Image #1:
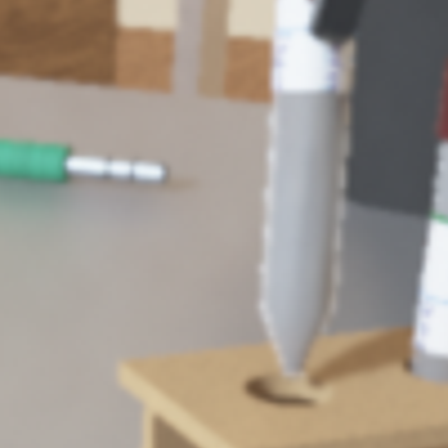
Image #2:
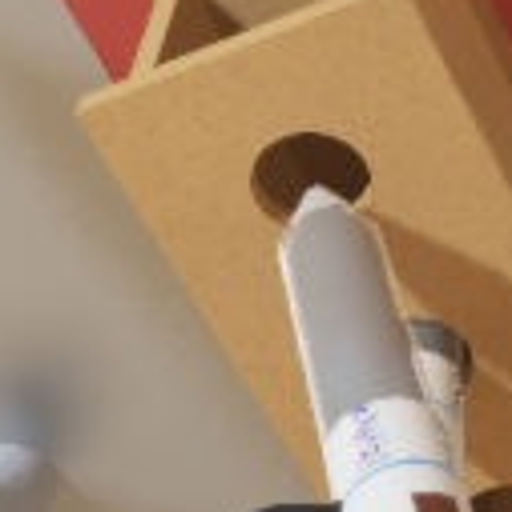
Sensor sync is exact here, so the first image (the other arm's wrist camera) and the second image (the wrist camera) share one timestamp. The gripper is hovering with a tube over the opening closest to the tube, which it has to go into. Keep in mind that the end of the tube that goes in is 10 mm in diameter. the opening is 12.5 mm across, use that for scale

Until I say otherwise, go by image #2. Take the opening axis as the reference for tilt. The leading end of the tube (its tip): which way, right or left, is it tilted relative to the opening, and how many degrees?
Left, 13°
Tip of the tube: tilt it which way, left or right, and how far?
13° to the right
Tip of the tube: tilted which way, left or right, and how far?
13° to the left
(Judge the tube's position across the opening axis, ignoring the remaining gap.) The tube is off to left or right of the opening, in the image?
Right
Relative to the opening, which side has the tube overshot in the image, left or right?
Right
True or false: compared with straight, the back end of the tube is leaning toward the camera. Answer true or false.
true
